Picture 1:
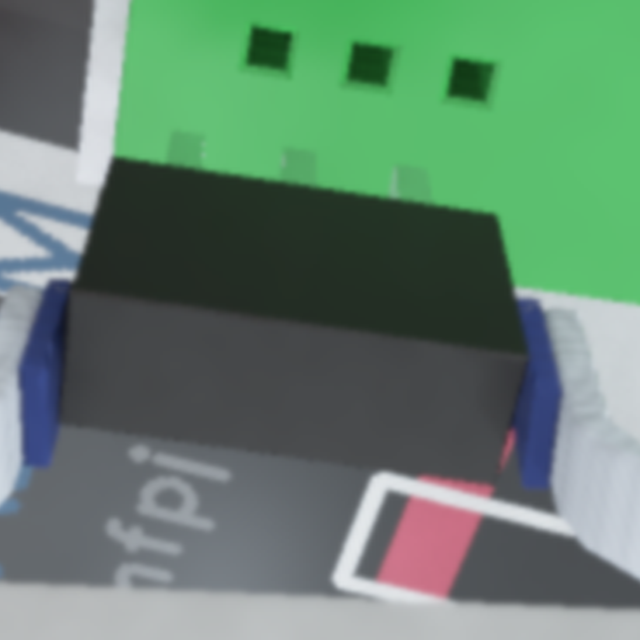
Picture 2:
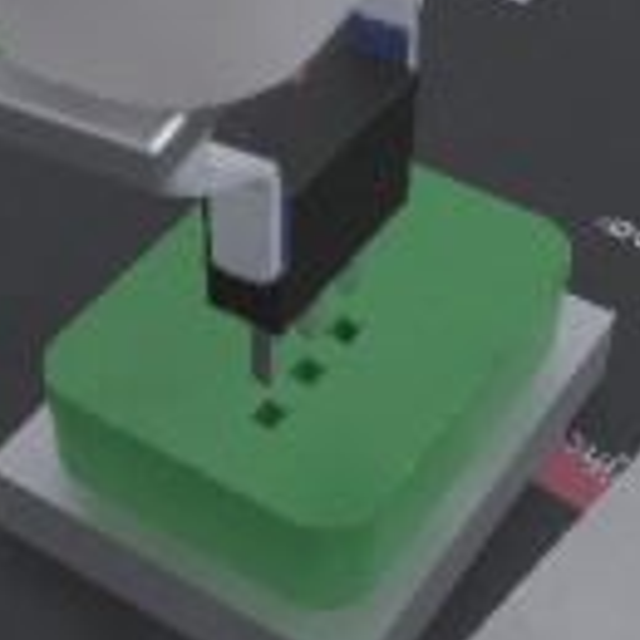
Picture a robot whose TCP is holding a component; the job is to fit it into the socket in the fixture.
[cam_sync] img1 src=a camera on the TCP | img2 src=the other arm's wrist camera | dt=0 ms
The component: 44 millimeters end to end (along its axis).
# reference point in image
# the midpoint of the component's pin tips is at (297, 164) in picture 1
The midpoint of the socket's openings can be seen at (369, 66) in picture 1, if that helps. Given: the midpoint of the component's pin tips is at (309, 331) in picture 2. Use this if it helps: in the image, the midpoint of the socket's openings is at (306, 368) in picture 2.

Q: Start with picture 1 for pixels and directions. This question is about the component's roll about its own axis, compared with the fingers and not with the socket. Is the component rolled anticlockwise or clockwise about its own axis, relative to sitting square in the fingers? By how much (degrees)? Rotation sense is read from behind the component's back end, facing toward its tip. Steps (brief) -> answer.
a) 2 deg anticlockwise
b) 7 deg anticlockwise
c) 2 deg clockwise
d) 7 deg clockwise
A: Across its tip, its midline runs from (170, 145) to (424, 183)
Square in the fingers, that would run from (169, 159) to (426, 169)
So it's rolled about 7° clockwise
=> d
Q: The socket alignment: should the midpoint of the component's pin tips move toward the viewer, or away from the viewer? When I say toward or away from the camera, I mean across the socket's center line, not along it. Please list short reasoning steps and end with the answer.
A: Picture 1: tip at (297, 164), socket at (369, 66)
Picture 2: tip at (309, 331), socket at (306, 368)
Let g be the gap along the axis, d the offset away from picture 1's camera, and s the offset to the right in picture 1
s ≈ -8.2 mm
In picture 1 it looks 9.9 mm out along the axis: 0.37 g + 0.93 d + 0.06 s = 9.9
In picture 2 it looks 6.1 mm out along the axis: 0.67 g - 0.28 d + 0.68 s = 6.1
Solving: g = 18.9 mm, d = 3.6 mm
=> toward
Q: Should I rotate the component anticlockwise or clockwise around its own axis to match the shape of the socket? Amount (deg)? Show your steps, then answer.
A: Across its tip, its midline runs from (170, 145) to (424, 183)
Matched to the socket, that would run from (170, 145) to (424, 183)
So it's rolled about 0°
=> 0 deg
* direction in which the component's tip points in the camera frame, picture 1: [0.03, -0.43, 0.90]
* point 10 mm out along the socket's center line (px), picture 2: (307, 329)
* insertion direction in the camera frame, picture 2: [-0.01, 0.71, 0.70]
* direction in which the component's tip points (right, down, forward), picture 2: [-0.01, 0.71, 0.70]
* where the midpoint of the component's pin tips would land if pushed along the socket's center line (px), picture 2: (308, 407)
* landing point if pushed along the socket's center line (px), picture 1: (300, 96)
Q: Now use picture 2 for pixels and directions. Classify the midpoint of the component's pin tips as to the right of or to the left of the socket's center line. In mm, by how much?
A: right, 0.4 mm
